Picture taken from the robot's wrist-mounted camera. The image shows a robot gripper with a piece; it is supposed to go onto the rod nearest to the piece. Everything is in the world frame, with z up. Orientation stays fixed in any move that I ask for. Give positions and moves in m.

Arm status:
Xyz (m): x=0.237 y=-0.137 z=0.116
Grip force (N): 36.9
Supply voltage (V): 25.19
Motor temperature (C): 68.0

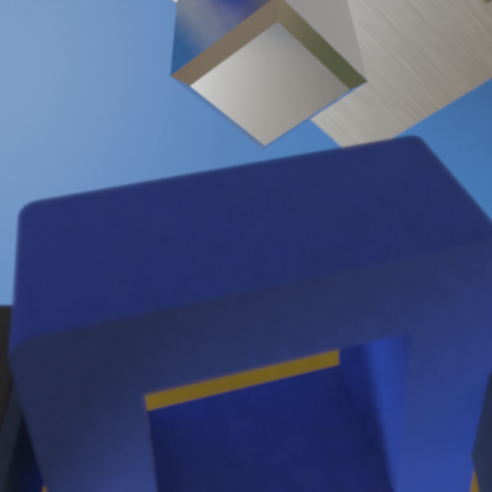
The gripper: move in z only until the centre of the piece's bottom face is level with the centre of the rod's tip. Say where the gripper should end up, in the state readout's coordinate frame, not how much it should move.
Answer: x=0.237 y=-0.137 z=0.081

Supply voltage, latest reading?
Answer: 25.19 V
